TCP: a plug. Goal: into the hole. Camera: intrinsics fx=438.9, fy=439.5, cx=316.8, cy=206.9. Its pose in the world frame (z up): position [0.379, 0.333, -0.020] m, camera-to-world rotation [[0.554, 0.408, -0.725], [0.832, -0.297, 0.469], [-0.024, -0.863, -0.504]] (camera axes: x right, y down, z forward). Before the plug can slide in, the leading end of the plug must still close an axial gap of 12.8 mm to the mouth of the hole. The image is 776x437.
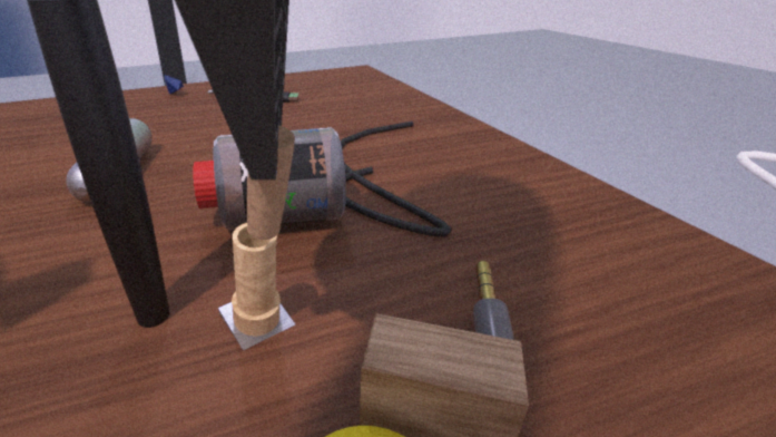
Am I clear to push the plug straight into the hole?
No. Swing the plug's tail end 4° to the left, pivoting on its leading end. Shift the plug 3 mm to the left and 11 mm further from the camera. Then slide it straight in.

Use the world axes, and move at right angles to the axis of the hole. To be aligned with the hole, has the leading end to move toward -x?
Yes

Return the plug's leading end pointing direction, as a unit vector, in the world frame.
[-0.23, -0.05, -0.97]

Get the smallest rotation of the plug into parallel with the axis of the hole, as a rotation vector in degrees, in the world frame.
[3, -3, -1]

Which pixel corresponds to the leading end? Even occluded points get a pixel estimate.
(263,228)

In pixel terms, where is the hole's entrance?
(254,235)

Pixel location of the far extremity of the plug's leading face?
(263,217)

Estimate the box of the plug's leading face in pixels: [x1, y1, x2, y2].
[247, 217, 279, 239]

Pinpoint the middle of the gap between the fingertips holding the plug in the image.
(266,161)

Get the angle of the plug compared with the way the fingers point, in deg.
9

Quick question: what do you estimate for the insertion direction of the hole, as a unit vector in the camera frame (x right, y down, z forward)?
[-0.07, 0.78, 0.62]

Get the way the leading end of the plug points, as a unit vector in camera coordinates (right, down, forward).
[-0.15, 0.76, 0.63]

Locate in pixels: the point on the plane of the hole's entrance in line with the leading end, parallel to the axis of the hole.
(263,257)
